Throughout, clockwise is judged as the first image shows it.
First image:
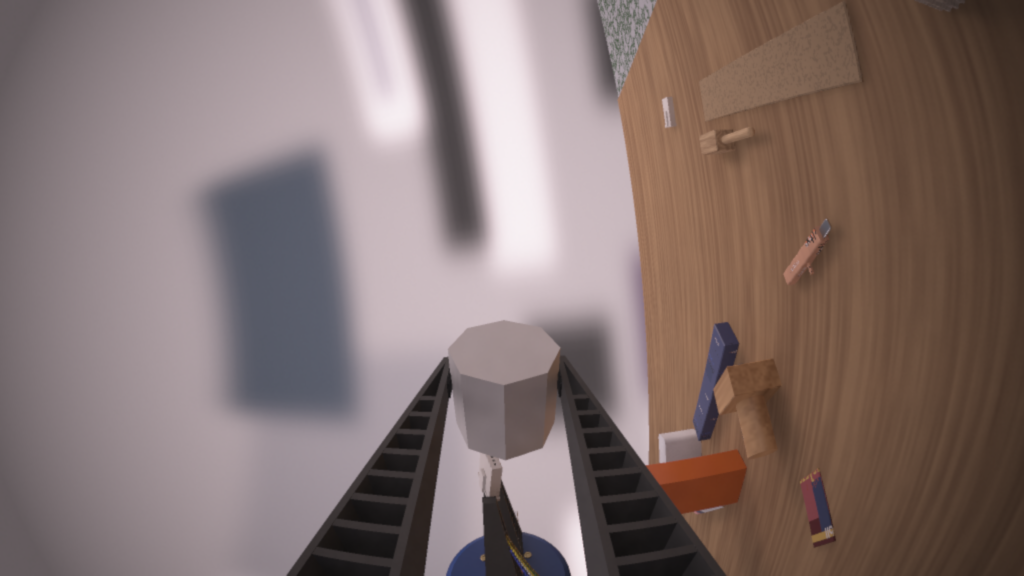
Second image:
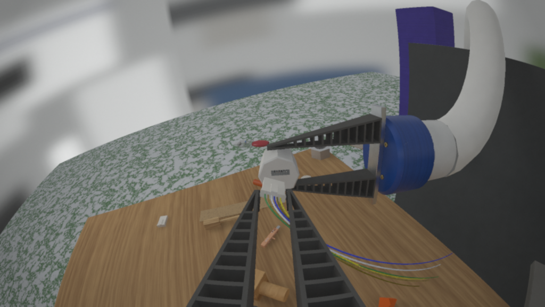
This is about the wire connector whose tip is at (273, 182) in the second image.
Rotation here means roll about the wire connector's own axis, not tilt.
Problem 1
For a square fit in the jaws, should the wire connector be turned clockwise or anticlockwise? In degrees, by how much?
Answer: 17° clockwise
